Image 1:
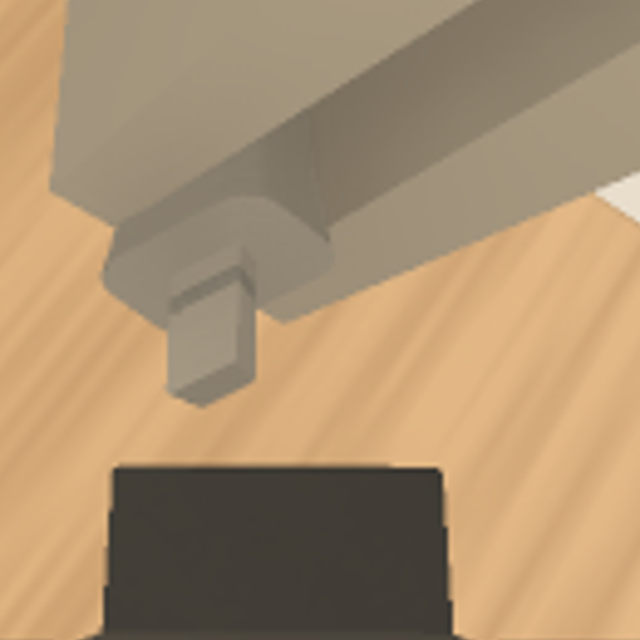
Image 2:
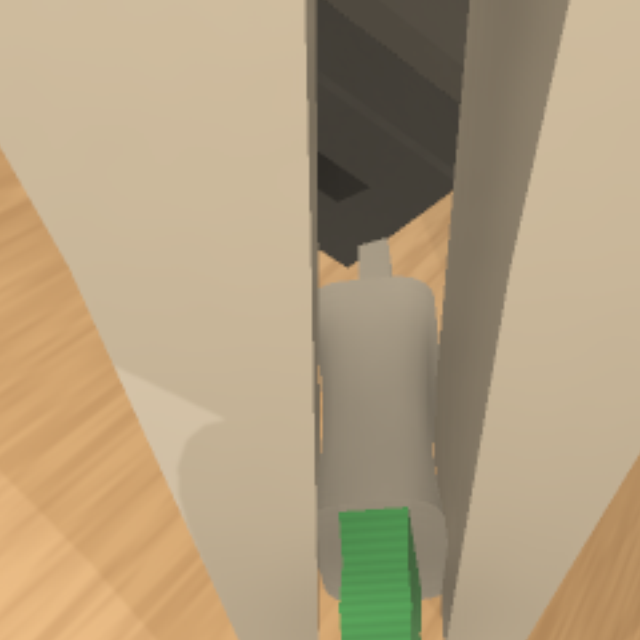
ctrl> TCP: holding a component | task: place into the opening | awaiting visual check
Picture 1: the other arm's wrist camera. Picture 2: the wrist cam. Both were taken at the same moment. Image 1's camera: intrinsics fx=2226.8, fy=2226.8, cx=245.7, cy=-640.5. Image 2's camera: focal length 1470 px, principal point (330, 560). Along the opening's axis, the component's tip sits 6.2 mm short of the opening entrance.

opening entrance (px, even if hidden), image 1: (277, 535)
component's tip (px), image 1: (214, 386)
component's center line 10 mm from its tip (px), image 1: (218, 199)
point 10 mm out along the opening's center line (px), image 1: (276, 327)
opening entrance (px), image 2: (329, 178)
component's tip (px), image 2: (376, 261)
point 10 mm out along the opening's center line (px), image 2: (329, 297)
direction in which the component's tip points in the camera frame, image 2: [0.00, -0.86, 0.51]
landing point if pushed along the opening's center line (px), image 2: (374, 189)
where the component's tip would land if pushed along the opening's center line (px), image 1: (211, 519)

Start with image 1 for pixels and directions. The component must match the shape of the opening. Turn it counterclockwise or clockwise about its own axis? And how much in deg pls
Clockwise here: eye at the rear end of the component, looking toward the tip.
40° counterclockwise

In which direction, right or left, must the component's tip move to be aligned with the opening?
right

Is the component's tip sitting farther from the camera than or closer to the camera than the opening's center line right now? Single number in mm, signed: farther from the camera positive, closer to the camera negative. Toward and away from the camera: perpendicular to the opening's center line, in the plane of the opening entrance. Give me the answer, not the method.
-1.2

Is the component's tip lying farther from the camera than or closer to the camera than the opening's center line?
closer
